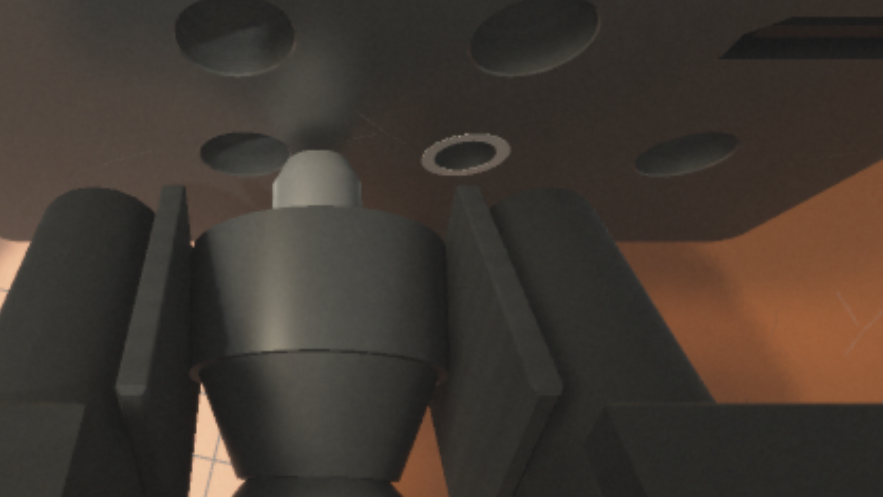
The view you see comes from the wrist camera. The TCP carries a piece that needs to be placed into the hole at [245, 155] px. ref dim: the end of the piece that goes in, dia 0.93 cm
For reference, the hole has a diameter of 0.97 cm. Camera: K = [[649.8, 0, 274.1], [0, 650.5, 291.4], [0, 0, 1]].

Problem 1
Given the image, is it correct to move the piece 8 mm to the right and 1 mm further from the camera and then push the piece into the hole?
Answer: Not yet. That move goes the wrong way. Move the piece 8 mm to the left and 1 mm further from the camera. Then slide it straight in.

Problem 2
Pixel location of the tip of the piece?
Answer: (317, 166)

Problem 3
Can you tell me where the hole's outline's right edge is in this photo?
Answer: (289, 155)

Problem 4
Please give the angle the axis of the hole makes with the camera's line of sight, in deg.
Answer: 62

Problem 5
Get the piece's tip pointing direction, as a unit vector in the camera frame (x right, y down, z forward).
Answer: [0.02, -0.95, 0.31]

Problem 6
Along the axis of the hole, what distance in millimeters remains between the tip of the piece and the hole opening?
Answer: 2 mm

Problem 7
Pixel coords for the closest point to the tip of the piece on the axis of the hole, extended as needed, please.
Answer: (245, 169)

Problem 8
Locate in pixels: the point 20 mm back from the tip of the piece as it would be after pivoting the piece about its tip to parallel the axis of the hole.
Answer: (320, 348)

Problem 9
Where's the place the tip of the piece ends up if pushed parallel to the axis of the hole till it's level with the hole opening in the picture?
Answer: (316, 152)
